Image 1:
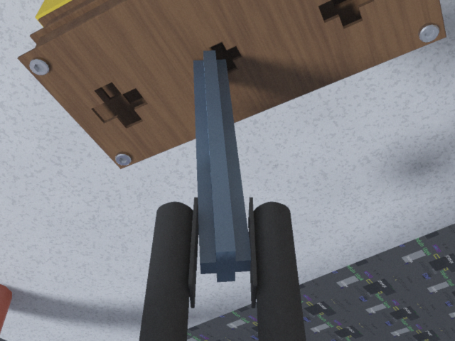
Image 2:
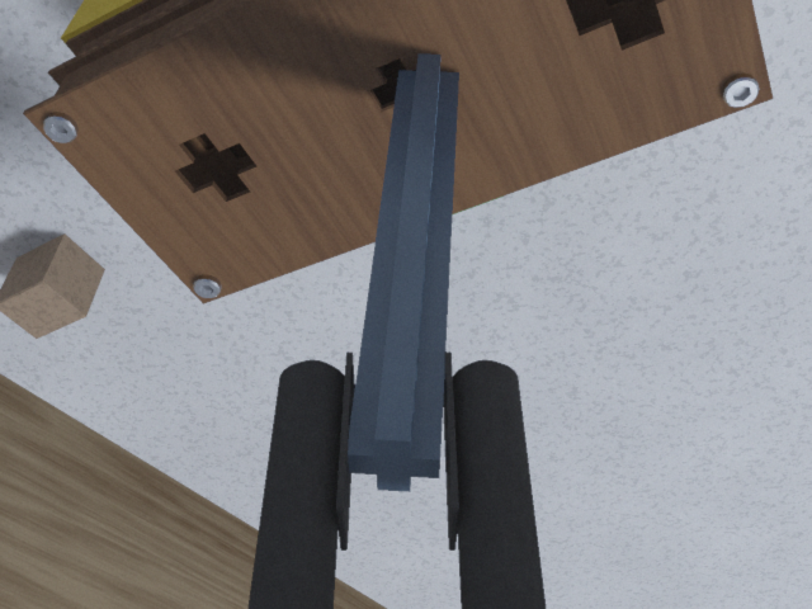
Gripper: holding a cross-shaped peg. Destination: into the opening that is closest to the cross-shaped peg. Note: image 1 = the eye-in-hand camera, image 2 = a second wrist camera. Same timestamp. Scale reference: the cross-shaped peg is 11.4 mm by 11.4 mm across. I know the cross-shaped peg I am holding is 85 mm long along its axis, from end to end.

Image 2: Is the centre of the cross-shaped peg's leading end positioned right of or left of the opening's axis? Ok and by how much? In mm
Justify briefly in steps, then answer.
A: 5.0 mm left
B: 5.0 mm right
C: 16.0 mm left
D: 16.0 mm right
Leading end at [428, 81], opening at [402, 89]
Gap along the axis ≈ 0.4 mm
Pushed straight in, it lands at [428, 79]
Its miss has a component of 25.8 px right
Scale that way ≈ 5.21 px/mm
Offset = 25.8 / 5.21 = 5.0 mm
Final answer: B

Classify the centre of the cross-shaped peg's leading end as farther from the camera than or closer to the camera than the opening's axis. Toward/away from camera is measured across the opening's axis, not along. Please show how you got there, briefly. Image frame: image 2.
Image 2: leading end at [428, 81], opening at [402, 89]
Image 1: leading end at [209, 65], opening at [223, 58]
Let g be the gap along the axis, d the offset away from image 2's camera, and s the offset to the right in image 2
s ≈ 4.9 mm
In image 2 it looks -1.8 mm out along the axis: 0.53 g + 0.85 d - 0.02 s = -1.8
In image 1 it looks 2.0 mm out along the axis: 0.52 g - 0.85 d - 0.05 s = 2.0
Solving: g = 0.5 mm, d = -2.3 mm
Final answer: closer

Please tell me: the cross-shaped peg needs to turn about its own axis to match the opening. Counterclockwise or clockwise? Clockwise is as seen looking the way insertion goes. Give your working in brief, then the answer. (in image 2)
Across its leading end, its midline runs from [399, 79] to [458, 82]
Matched to the opening, that would run from [402, 91] to [456, 70]
So it's rolled about 26° clockwise
Final answer: counterclockwise

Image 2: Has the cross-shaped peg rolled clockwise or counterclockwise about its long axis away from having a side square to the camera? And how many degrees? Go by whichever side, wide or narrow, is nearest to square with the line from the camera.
counterclockwise, 4°

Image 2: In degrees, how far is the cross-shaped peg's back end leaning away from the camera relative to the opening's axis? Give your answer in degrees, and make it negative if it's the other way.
1

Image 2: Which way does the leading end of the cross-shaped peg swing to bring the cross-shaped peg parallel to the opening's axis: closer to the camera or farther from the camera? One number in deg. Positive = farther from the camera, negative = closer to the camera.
1

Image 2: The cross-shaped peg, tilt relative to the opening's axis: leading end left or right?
right

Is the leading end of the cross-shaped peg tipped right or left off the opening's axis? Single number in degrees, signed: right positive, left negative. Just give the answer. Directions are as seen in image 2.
2
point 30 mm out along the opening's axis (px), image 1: [225, 111]
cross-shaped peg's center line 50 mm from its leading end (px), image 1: [217, 160]
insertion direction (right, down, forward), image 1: [-0.03, -0.70, 0.71]
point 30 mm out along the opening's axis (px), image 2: [397, 186]
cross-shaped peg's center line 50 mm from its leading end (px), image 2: [411, 264]
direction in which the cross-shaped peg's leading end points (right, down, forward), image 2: [0.07, -0.73, 0.68]
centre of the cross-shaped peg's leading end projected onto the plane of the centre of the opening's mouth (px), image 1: [209, 64]

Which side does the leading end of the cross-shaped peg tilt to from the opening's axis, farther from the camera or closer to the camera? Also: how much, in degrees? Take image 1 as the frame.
farther, 1°

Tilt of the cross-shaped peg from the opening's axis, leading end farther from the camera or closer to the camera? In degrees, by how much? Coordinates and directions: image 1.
farther, 1°
